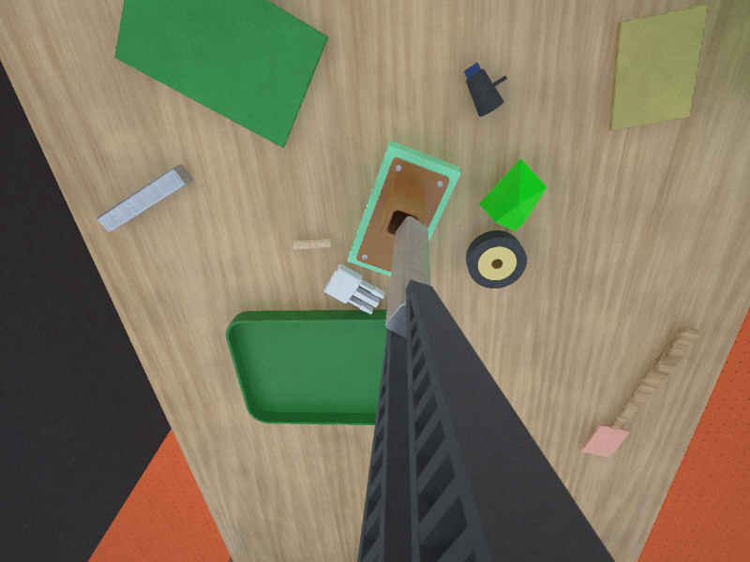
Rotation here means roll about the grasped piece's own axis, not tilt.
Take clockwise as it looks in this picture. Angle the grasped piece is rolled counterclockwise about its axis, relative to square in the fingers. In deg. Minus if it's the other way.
-12.4
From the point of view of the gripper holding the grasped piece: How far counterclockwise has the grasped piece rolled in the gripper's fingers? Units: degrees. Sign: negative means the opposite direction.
-12.4
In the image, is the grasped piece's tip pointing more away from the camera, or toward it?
Away
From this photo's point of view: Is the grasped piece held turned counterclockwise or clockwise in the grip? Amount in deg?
Clockwise, 12.4°
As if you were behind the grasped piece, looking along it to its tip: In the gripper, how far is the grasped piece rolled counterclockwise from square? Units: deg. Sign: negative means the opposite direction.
-12.4
